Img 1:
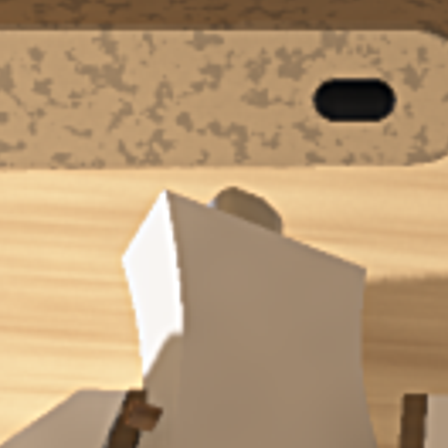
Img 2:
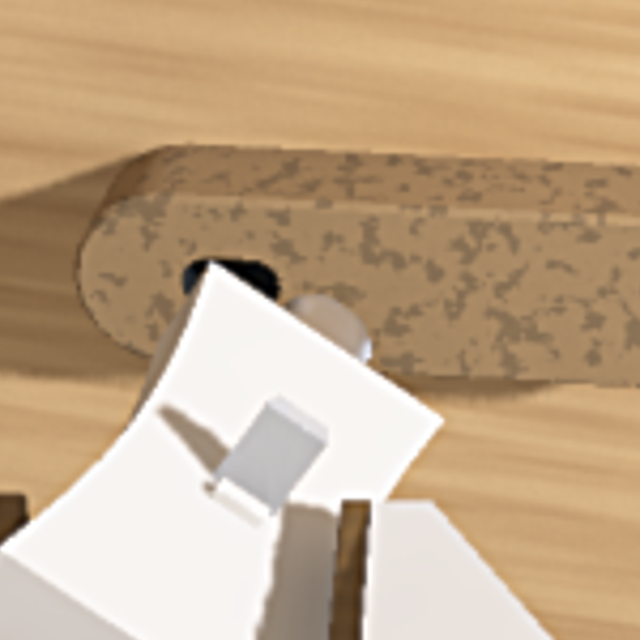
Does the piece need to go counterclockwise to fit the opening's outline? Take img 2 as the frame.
Yes
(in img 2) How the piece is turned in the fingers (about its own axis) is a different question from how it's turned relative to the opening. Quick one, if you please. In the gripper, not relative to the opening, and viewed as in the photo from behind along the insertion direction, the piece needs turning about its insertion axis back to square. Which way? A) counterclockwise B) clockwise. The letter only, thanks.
A
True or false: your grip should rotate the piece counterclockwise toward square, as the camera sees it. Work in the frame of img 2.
True
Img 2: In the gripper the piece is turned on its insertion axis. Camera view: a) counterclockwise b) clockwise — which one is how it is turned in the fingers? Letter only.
b
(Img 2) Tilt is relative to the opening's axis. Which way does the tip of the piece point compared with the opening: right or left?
Right
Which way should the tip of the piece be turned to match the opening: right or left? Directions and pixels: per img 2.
Left
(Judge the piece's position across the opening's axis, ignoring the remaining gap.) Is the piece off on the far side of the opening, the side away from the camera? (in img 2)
No
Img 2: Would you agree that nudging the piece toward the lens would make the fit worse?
Yes
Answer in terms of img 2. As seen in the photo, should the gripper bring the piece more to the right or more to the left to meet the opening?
It should bring it more to the left.
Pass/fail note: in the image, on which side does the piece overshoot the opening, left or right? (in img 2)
Right
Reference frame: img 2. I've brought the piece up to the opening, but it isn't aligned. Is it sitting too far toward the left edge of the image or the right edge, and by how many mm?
The right edge, 10.3 mm
